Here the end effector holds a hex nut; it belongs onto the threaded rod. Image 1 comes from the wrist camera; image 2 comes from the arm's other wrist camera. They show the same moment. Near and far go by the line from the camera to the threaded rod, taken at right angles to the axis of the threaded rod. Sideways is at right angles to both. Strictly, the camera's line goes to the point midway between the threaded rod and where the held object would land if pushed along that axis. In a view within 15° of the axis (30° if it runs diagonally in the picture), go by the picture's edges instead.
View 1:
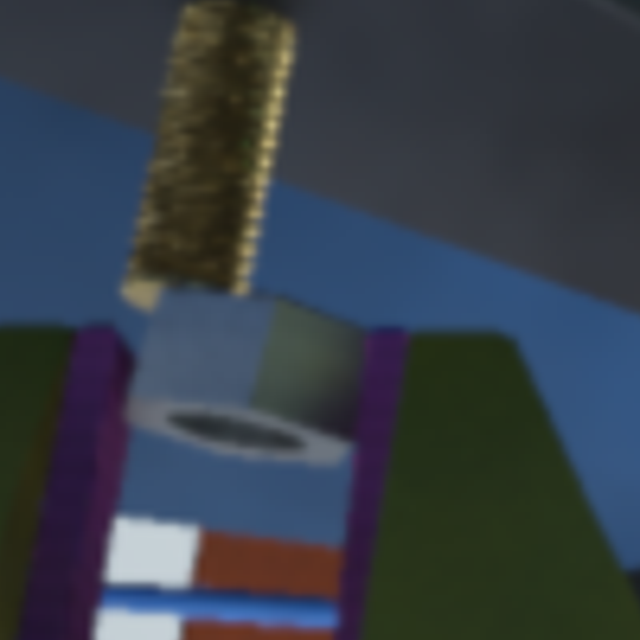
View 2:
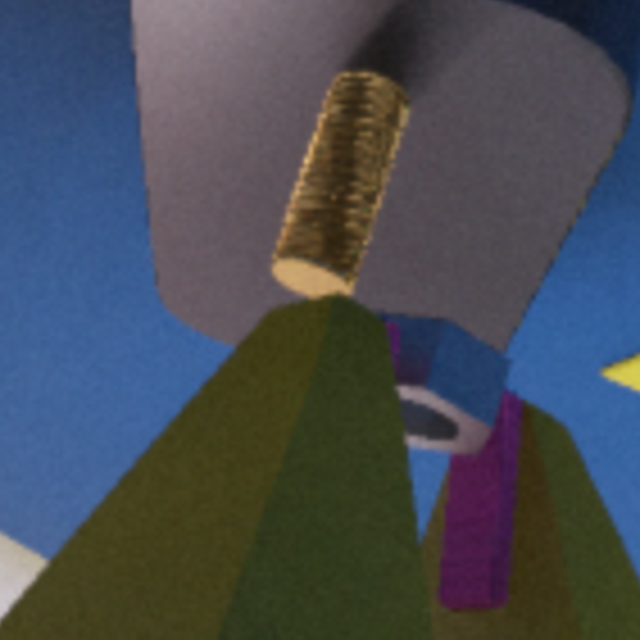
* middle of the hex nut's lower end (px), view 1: [265, 321]
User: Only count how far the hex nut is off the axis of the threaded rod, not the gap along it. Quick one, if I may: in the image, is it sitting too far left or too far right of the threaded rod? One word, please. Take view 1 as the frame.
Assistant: right
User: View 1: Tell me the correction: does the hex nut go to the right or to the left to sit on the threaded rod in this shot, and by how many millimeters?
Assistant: To the left, 4 millimeters
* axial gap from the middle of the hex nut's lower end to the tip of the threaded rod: 3 mm
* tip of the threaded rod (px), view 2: [311, 281]
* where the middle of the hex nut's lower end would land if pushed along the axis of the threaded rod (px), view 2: [444, 314]
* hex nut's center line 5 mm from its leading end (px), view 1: [237, 430]
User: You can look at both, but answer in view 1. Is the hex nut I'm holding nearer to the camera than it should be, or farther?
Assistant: It's nearer than it should be.
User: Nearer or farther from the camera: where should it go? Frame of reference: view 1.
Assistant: farther
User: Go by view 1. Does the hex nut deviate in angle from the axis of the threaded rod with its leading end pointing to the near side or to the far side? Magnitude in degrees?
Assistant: 1.2° to the near side
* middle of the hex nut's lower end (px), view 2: [435, 349]
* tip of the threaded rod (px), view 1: [182, 302]
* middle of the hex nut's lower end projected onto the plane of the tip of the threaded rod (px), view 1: [275, 266]
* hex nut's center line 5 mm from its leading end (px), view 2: [414, 417]
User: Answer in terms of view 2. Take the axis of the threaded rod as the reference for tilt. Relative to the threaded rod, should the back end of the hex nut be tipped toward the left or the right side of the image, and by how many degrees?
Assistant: Toward the right side, 3.2 degrees
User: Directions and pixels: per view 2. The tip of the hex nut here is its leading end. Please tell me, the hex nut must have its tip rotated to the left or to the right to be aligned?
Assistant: To the left.
